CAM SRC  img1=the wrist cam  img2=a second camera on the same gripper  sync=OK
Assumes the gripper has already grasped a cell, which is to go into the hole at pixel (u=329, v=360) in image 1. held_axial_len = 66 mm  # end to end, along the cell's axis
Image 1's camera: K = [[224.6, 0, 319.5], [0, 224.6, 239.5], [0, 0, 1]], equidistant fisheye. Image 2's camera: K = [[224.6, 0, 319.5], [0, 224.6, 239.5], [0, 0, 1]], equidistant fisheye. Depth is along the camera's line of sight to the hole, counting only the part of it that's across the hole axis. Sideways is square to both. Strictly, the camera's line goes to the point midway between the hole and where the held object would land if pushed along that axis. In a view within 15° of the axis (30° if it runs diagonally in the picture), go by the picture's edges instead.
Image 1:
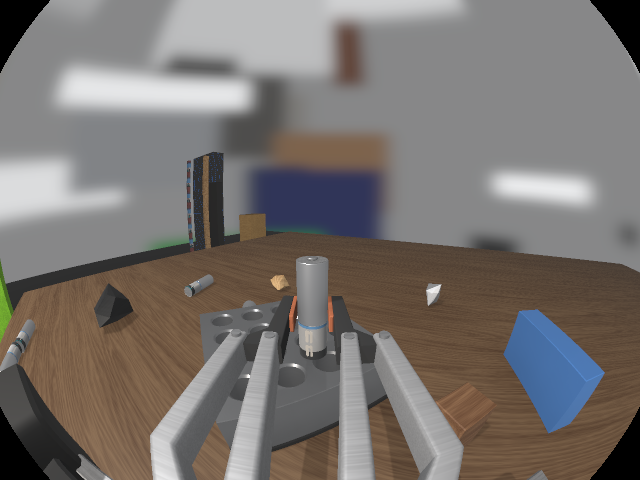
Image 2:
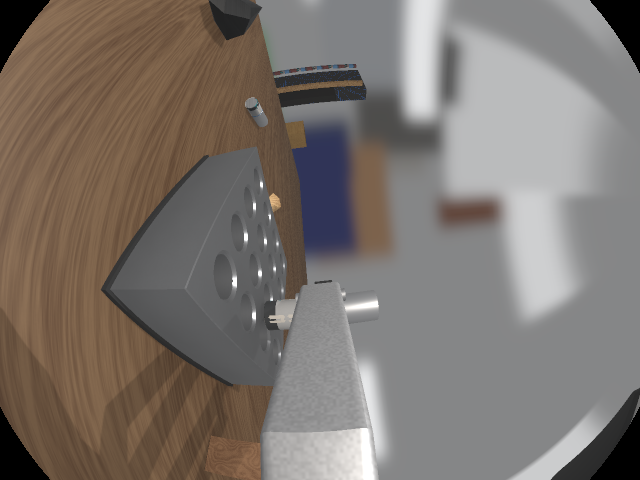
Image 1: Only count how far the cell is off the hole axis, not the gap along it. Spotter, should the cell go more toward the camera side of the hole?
Yes
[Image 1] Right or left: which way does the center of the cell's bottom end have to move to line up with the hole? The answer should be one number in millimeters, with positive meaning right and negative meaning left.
10.7
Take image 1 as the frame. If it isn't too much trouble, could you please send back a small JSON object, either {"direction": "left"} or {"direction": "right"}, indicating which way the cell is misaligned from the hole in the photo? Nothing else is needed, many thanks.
{"direction": "left"}
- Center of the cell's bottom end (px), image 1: (313, 351)
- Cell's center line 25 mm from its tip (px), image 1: (312, 321)
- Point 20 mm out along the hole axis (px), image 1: (330, 336)
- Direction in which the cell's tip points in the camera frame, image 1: [0.00, 0.98, 0.17]
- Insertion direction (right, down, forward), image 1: [0.00, 0.98, 0.17]
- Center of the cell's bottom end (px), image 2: (267, 315)
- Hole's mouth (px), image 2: (265, 335)
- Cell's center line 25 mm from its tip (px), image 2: (308, 312)
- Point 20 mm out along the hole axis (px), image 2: (297, 334)
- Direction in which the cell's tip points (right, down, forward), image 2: [-0.99, 0.11, 0.02]
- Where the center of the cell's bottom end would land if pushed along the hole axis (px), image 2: (263, 315)
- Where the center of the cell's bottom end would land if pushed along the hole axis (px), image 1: (313, 354)
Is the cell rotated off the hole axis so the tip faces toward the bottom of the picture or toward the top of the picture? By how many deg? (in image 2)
0.1° down
